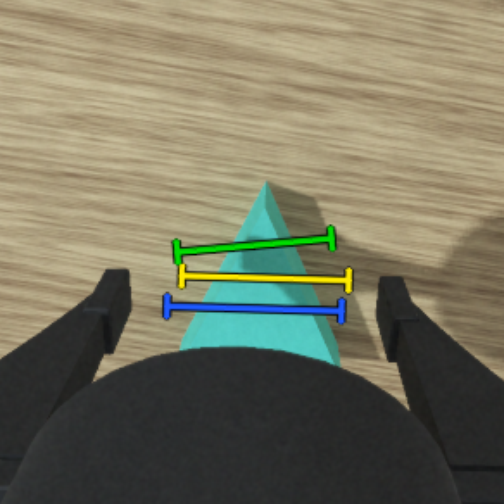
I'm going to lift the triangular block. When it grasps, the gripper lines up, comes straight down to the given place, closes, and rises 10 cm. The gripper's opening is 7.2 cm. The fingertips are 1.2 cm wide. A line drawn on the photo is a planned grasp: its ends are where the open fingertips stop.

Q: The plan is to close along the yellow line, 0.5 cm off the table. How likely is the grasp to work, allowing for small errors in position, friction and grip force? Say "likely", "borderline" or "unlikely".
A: likely
